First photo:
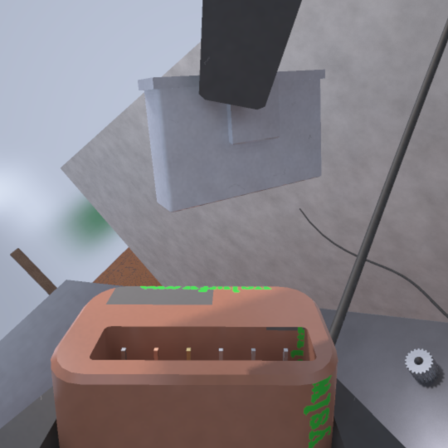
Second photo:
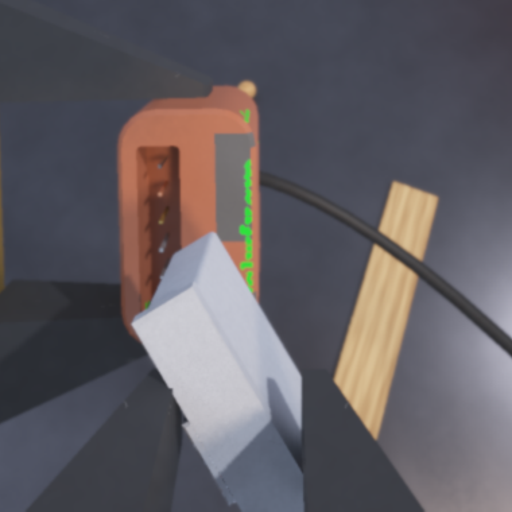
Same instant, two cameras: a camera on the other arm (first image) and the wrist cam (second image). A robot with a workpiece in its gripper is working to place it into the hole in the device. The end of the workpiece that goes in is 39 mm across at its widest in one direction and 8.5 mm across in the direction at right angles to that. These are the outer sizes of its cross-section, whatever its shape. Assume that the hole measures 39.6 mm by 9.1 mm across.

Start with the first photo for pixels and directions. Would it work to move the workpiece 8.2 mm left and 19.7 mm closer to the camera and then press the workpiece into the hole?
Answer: No. Swing the workpiece's rear end 4 degrees right, pivoting on its leading end. Turn it 30 degrees clockwise, as seen from its rear end. Then make that move, and guide it straight in.

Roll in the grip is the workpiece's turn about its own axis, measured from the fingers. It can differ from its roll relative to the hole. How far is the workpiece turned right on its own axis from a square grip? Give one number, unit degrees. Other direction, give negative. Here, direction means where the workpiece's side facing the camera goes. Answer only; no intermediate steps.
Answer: +31

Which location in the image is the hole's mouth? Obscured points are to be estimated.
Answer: [204, 342]

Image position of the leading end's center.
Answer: [245, 188]

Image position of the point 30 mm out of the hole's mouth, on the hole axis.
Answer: [203, 184]

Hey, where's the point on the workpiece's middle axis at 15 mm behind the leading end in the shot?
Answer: [241, 121]

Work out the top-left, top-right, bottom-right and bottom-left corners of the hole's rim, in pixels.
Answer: [105, 326], [306, 326], [317, 360], [87, 360]

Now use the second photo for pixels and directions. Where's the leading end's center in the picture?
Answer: [251, 341]

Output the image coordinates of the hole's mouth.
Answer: [159, 239]

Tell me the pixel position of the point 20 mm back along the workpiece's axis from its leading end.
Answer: [245, 418]

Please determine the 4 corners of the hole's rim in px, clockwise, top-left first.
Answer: [136, 146], [179, 145], [183, 330], [140, 331]

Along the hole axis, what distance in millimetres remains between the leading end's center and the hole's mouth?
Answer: 23.9 mm

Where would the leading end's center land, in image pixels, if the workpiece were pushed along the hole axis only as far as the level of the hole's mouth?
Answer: [254, 274]

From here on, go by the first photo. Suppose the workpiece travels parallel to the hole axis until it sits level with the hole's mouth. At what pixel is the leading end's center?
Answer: [244, 285]
